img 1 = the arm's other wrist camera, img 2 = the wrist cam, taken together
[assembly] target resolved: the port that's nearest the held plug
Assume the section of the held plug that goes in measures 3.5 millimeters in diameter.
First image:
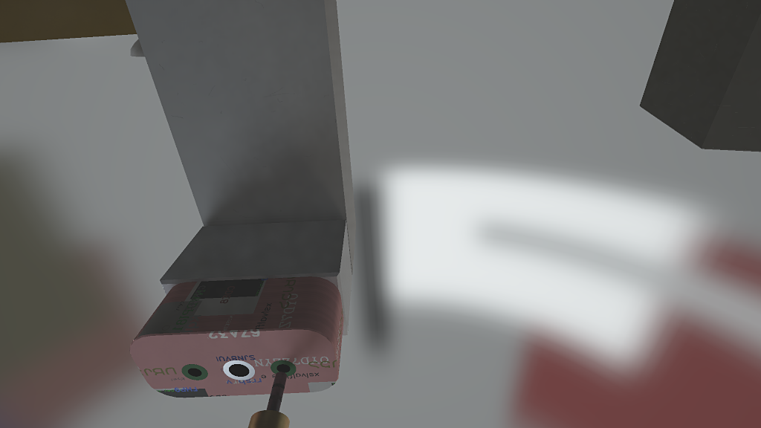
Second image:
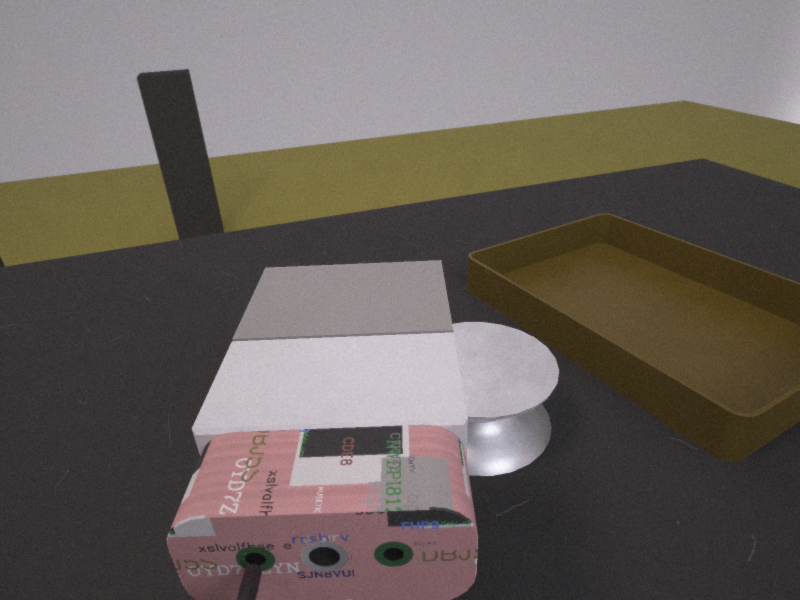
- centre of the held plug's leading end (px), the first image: [281, 374]
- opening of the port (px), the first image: [283, 368]
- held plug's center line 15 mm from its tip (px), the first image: [269, 425]
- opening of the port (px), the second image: [255, 559]
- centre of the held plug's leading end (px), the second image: [254, 567]
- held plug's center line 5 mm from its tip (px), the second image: [248, 592]
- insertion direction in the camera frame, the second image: [-0.01, -0.50, 0.87]
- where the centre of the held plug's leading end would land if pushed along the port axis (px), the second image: [256, 558]
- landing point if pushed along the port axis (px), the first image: [283, 368]
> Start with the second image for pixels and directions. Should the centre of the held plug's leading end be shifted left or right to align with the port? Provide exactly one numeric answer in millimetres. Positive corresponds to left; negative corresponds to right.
0.1
